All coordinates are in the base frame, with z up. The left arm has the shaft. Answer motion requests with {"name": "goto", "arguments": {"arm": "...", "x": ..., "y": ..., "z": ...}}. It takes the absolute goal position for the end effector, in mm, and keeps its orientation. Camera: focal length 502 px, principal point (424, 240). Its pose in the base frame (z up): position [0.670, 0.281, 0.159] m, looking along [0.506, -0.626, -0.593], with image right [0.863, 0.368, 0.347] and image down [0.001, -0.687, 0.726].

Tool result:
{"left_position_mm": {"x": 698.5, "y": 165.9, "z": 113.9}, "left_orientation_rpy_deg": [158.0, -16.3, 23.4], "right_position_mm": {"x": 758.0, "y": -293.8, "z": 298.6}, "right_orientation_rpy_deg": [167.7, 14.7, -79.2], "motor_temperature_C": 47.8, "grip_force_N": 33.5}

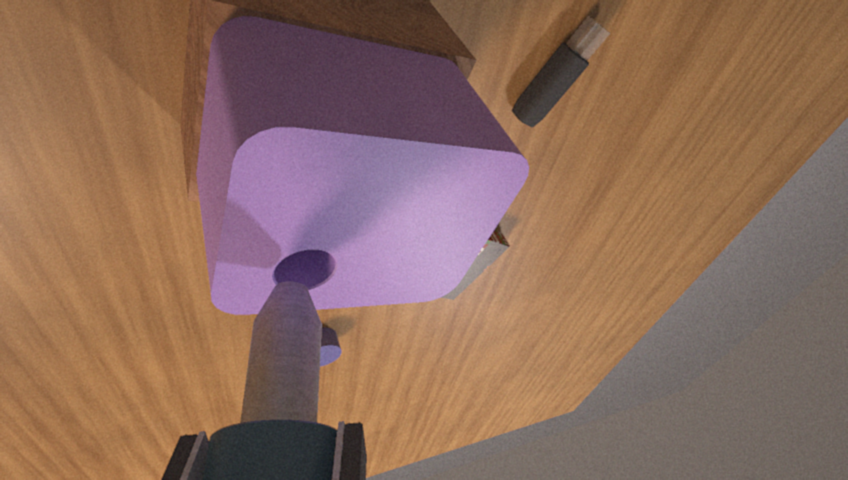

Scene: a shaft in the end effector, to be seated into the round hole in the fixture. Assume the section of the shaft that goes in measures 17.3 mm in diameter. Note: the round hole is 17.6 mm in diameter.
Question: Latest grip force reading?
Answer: 33.5 N
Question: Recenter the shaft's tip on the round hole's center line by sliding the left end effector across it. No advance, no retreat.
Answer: {"name": "goto", "arguments": {"arm": "left", "x": 704.0, "y": 165.5, "z": 113.9}}
